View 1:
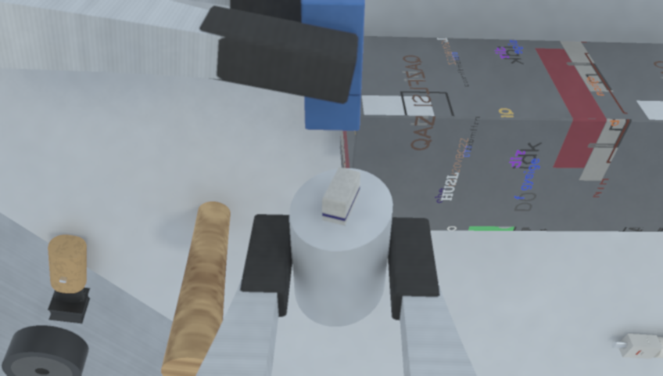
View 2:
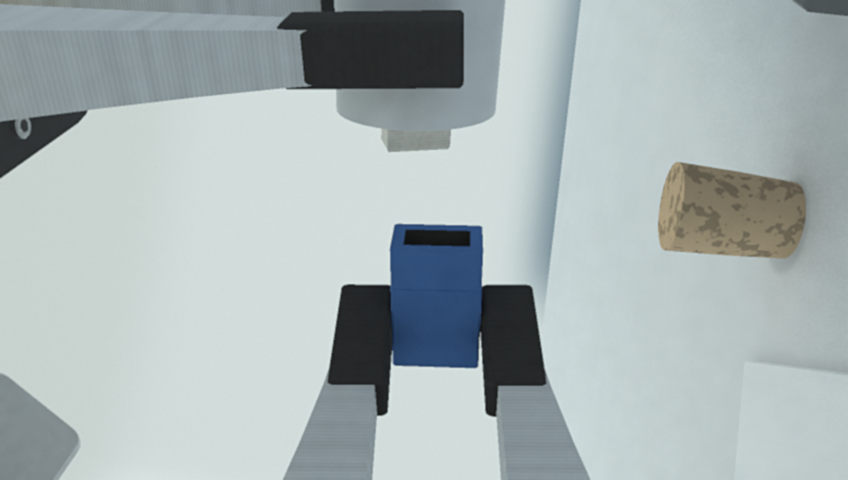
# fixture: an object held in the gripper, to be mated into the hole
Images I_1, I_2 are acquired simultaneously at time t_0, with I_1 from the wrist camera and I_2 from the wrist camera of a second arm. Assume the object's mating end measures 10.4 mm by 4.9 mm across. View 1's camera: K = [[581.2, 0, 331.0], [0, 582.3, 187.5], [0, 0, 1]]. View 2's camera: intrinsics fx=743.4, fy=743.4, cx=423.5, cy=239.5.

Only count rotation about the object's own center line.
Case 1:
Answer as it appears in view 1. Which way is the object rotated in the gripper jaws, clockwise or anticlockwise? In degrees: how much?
17° clockwise

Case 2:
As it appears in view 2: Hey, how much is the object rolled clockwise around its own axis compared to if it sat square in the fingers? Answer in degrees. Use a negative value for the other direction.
-17

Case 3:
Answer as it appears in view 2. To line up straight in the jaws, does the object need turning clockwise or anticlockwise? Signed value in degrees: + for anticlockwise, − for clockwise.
-17
